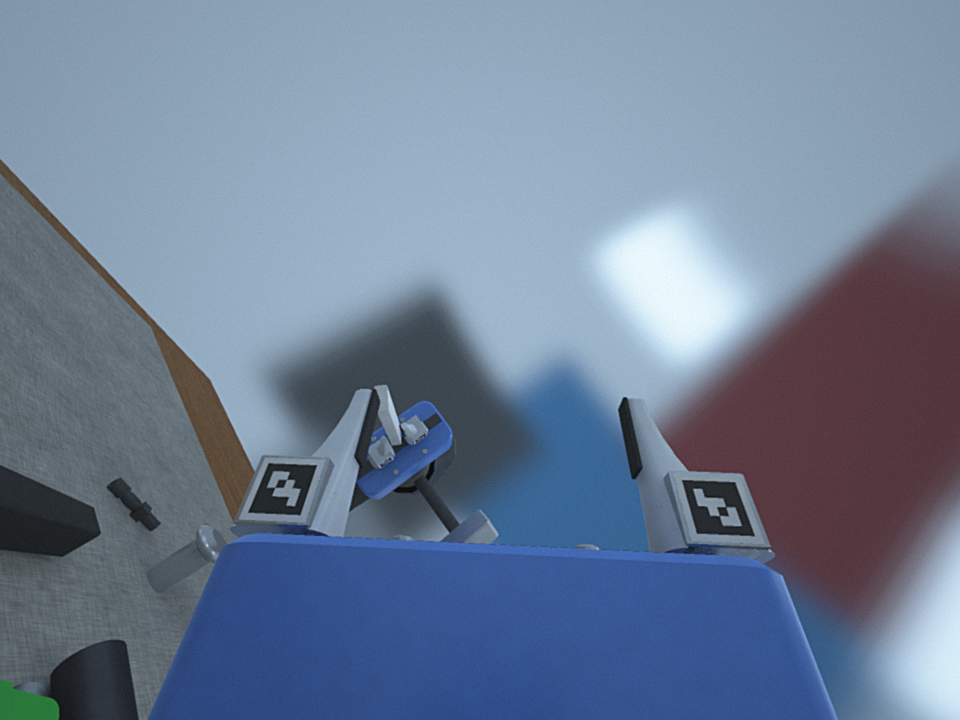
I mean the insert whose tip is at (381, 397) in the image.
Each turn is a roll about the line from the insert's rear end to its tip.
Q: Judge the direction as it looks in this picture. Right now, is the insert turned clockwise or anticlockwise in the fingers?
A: Clockwise
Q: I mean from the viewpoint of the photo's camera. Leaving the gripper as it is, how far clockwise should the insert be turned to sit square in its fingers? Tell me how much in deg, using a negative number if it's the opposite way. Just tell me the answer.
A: -29
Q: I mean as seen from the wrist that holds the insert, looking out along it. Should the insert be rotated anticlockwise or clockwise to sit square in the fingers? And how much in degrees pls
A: Clockwise, 29°
